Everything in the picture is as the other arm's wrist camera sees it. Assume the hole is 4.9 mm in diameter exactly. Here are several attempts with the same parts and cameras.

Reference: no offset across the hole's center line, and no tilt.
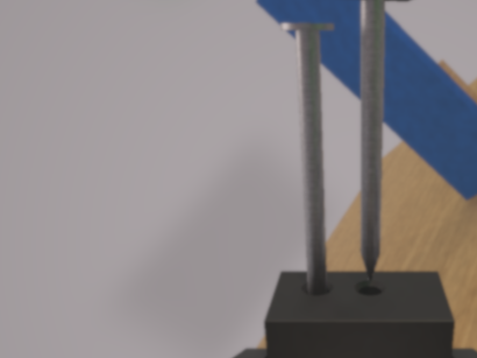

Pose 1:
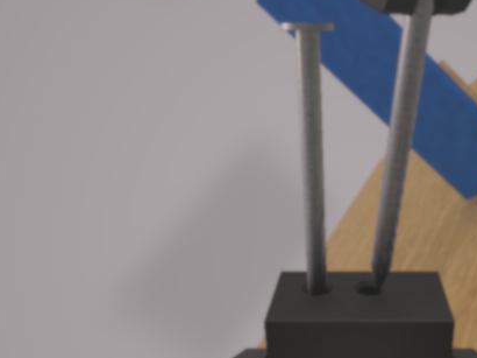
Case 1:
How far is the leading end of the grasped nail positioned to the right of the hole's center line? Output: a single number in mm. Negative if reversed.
1.6

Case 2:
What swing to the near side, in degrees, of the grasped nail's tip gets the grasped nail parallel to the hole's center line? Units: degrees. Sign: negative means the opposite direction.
8

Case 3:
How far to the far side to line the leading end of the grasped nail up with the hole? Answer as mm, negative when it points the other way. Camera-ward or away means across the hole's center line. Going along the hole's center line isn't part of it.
1.7

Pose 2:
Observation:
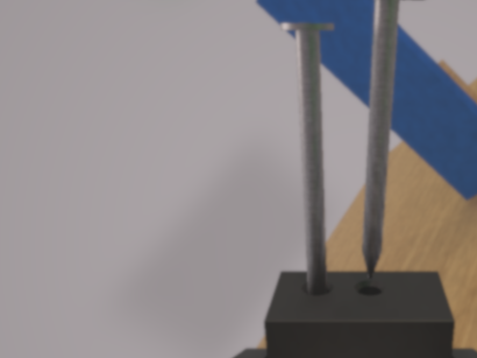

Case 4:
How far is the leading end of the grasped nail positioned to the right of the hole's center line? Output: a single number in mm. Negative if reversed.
0.0

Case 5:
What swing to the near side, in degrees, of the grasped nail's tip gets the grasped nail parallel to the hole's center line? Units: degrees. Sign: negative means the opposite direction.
-1

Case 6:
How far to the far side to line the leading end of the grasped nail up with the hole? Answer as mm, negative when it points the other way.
-0.1

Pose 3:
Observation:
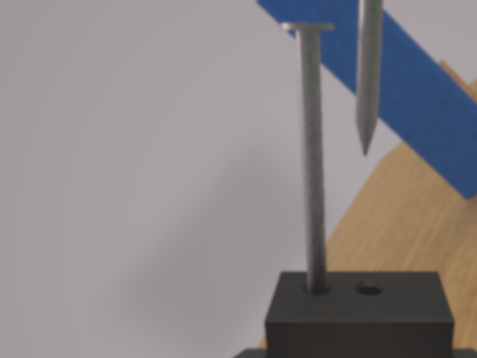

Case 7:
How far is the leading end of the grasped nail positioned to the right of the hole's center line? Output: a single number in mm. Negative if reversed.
-1.2

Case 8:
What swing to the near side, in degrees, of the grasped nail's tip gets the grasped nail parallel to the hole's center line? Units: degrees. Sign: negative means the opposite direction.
-5

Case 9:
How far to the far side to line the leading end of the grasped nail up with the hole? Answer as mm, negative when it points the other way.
-0.3

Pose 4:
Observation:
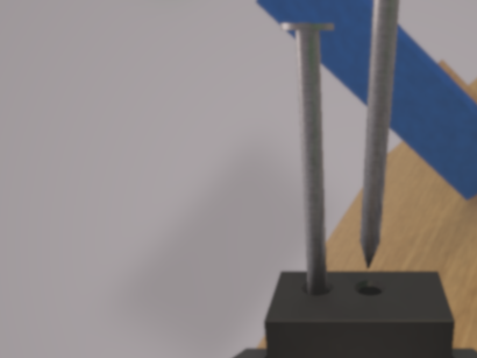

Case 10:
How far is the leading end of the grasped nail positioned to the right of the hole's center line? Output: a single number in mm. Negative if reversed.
-0.4

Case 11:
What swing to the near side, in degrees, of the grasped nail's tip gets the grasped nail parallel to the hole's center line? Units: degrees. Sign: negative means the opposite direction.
4

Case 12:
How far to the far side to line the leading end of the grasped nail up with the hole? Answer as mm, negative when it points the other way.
1.1

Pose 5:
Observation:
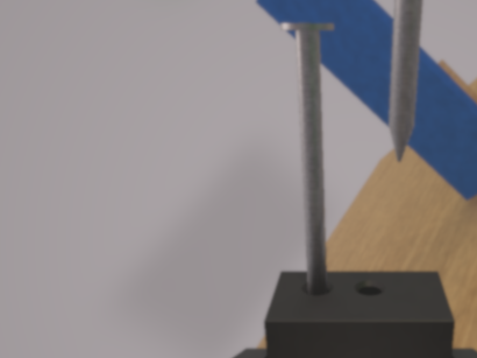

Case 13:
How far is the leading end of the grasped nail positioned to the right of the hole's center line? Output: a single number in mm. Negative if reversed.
5.1

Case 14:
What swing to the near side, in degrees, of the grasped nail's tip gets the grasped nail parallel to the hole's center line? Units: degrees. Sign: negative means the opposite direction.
7

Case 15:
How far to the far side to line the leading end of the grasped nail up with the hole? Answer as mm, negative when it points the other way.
8.5

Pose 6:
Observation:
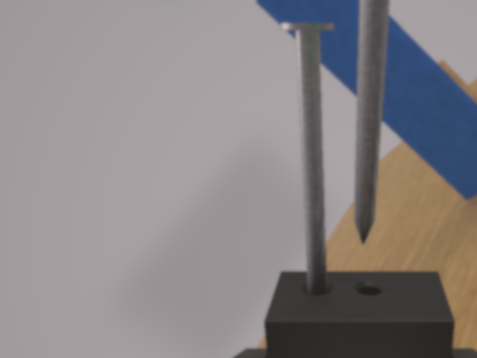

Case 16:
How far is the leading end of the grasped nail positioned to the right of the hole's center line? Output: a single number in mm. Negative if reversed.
-1.5

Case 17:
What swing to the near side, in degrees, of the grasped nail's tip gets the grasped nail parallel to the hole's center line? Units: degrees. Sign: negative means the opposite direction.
19

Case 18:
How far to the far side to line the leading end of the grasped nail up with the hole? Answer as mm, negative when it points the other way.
1.3
